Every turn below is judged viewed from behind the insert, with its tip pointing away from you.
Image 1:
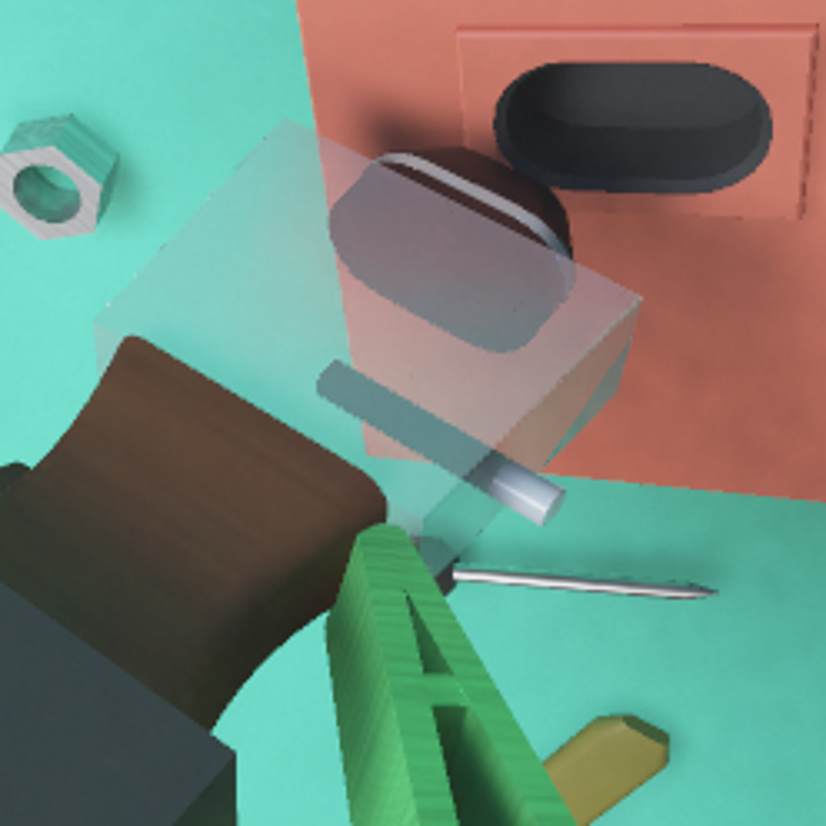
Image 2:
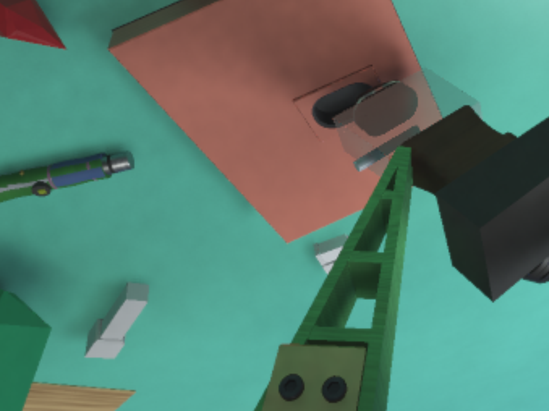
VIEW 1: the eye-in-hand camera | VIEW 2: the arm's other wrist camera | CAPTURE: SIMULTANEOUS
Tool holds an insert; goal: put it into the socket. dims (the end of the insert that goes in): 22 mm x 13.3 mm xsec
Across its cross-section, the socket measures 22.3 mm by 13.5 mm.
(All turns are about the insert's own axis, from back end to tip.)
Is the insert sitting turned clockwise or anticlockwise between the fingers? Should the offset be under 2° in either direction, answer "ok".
Anticlockwise
